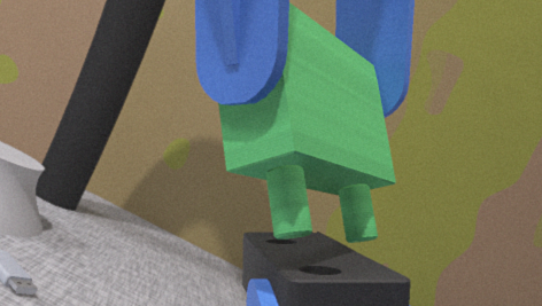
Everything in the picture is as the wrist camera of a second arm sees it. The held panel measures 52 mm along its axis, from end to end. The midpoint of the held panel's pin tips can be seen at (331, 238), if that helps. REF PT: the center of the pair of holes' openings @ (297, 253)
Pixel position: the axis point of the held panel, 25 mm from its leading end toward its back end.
(316, 143)
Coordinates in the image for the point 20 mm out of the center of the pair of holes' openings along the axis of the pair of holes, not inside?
(300, 176)
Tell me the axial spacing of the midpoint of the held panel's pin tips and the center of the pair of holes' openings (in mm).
5
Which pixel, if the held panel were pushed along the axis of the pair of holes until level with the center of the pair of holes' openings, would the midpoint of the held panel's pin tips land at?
(331, 257)
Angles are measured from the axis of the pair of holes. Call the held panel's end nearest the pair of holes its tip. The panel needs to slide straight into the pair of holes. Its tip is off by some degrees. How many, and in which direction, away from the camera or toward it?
14 degrees, toward the camera.
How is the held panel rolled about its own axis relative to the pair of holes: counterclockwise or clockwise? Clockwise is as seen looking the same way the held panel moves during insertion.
Clockwise
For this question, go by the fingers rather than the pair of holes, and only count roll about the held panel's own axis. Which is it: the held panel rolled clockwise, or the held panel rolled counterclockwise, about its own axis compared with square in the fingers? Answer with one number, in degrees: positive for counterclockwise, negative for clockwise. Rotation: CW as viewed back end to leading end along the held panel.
4
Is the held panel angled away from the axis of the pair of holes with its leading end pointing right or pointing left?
Right
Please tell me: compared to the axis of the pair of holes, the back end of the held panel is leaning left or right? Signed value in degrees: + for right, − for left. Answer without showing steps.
-10
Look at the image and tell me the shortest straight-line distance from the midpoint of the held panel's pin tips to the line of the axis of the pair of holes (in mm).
9
